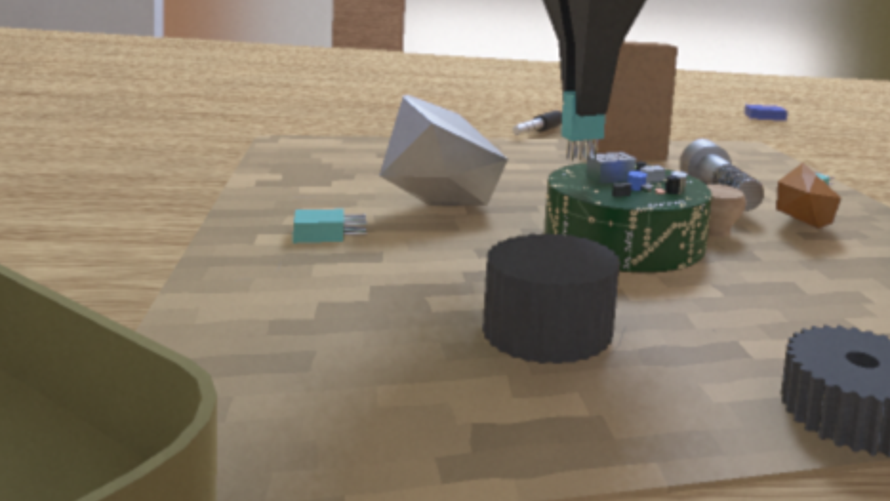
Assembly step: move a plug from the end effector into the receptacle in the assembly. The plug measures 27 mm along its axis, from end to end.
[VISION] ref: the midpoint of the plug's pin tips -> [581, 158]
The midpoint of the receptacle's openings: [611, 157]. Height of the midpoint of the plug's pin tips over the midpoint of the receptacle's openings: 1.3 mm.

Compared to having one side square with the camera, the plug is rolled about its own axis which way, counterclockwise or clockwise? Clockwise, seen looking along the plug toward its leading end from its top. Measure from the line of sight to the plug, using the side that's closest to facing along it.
Counterclockwise

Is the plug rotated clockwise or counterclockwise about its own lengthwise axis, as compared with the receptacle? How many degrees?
Can't tell exactly from this view: somewhere between 15 degrees clockwise and 15 degrees counterclockwise. I'd look again from closer, or from another side.

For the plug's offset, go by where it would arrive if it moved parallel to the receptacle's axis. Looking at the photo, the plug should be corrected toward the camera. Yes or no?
No

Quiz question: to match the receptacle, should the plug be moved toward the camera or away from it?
Away from it

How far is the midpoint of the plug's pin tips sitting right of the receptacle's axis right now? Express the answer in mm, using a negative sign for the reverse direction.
-12.3

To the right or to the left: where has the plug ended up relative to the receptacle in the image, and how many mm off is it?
To the left, 12.3 mm

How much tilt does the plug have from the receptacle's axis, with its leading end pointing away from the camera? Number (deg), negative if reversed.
1
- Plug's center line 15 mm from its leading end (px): [583, 121]
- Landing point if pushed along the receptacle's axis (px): [581, 161]
